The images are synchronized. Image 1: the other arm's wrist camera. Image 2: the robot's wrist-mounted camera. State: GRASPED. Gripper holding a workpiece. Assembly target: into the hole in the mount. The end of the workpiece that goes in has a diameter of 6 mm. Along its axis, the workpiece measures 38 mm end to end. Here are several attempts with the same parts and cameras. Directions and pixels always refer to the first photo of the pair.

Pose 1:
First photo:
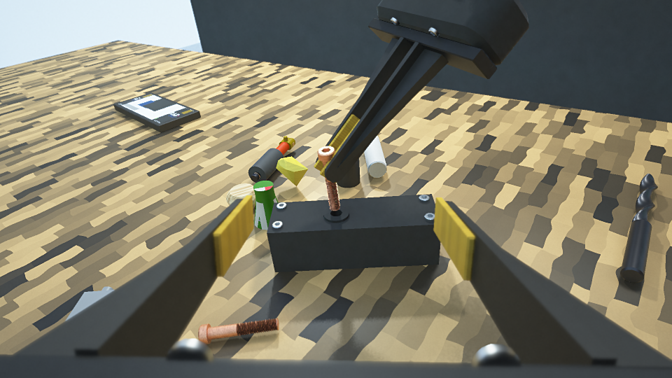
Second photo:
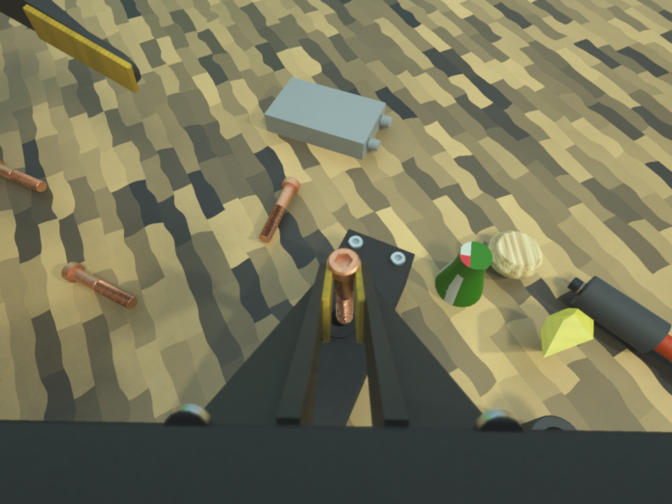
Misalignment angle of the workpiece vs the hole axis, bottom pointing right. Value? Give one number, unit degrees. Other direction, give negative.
+2.9
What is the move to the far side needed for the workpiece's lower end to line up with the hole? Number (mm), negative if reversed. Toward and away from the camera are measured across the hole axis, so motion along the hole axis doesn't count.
-2
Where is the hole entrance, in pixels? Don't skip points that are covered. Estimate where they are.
(336, 212)
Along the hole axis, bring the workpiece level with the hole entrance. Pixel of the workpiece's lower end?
(335, 210)
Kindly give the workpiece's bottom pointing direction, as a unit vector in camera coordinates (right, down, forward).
[0.12, 0.82, 0.57]

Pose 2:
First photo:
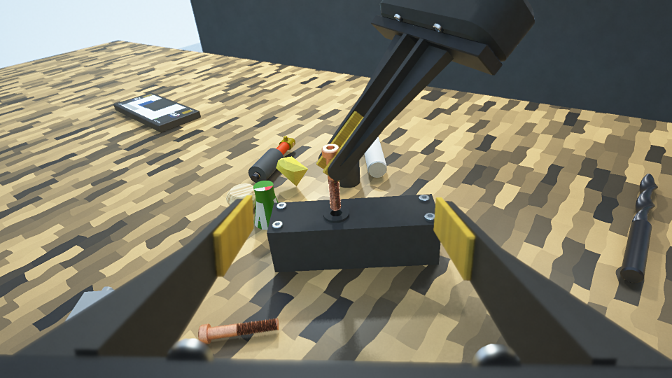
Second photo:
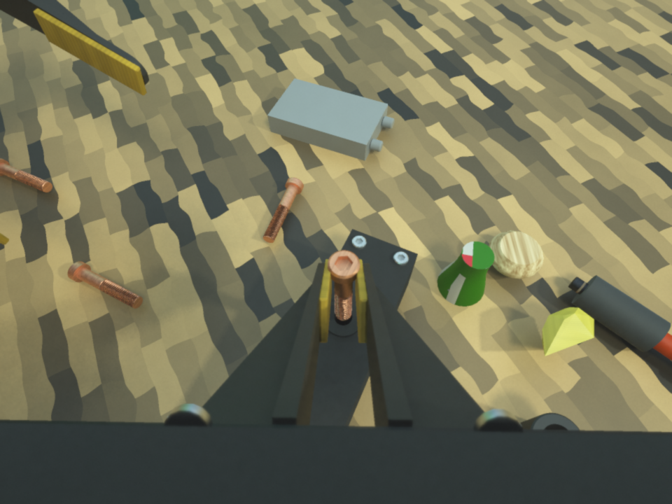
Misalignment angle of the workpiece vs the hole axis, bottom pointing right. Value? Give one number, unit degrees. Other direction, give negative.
0.0
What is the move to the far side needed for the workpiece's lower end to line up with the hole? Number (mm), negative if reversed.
0
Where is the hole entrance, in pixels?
(336, 212)
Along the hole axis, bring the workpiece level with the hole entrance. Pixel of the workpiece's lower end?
(336, 212)
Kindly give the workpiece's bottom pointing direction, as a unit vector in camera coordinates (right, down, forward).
[0.07, 0.84, 0.54]
